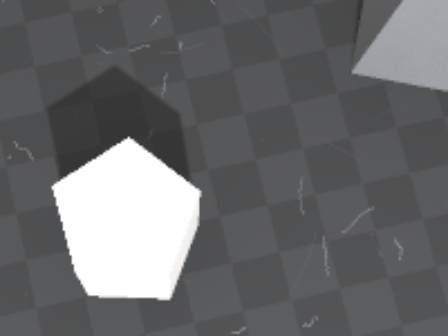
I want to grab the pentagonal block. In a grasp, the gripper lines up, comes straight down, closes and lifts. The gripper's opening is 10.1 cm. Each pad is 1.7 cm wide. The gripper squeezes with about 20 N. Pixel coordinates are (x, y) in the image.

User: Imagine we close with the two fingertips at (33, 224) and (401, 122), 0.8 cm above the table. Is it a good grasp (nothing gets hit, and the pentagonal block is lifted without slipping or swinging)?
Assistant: Yes
